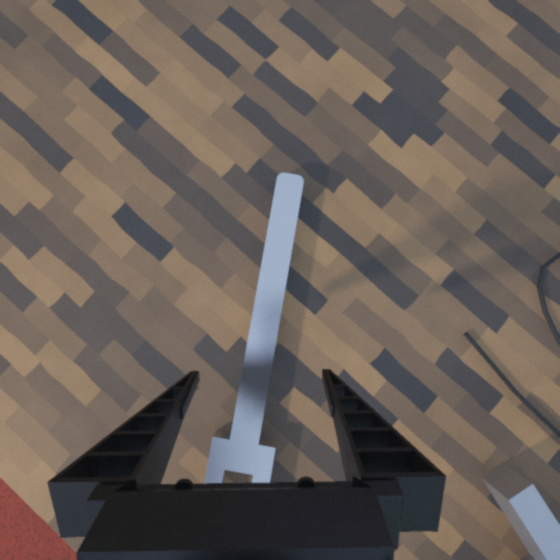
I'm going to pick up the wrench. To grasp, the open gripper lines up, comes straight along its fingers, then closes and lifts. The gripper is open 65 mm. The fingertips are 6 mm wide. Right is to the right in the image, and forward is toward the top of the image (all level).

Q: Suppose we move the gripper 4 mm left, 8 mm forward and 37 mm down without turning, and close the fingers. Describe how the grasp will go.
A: It's held firmly, and lifts cleanly.

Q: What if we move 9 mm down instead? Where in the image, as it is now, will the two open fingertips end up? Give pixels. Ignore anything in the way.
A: [203, 372] and [319, 370]

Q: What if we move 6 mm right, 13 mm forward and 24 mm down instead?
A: [219, 345] and [325, 344]
